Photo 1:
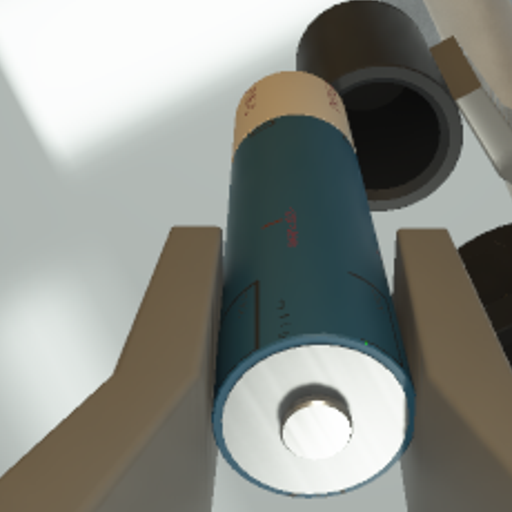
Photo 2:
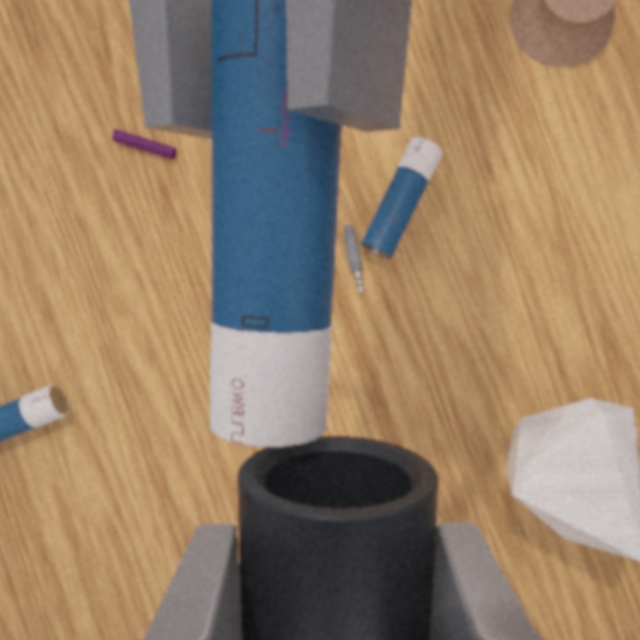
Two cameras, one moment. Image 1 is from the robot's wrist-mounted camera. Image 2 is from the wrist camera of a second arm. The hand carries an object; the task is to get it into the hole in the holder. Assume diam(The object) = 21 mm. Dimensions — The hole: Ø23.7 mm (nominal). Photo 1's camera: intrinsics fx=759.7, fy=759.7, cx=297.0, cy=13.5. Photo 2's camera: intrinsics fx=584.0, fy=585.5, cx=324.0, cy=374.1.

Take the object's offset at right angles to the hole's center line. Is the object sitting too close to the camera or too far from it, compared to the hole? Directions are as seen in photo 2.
Too far
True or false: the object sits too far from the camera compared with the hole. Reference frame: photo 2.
True
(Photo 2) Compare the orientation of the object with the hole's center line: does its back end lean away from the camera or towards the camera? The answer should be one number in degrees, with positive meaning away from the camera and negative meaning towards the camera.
0
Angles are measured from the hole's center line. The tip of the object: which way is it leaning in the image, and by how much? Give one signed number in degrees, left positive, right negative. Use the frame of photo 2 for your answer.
2°
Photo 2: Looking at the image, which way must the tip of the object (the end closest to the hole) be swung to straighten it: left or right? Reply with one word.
right
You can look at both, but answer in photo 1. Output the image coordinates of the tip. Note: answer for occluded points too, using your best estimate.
(290, 121)
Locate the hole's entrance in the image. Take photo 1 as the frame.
(380, 141)
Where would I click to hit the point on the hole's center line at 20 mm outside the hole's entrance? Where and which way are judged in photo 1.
(394, 197)
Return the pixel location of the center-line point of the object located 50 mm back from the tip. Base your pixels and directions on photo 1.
(305, 293)
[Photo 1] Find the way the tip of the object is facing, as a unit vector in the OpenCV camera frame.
[-0.04, -0.30, 0.95]
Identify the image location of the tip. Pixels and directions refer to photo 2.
(269, 427)
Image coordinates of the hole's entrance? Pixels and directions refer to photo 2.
(337, 469)
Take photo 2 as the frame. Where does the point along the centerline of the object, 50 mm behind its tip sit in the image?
(276, 134)
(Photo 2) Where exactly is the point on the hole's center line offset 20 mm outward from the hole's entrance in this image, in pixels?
(339, 347)
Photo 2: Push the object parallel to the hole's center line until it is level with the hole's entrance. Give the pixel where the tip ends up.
(269, 438)
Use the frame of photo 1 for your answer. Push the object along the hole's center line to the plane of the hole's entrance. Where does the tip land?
(290, 116)
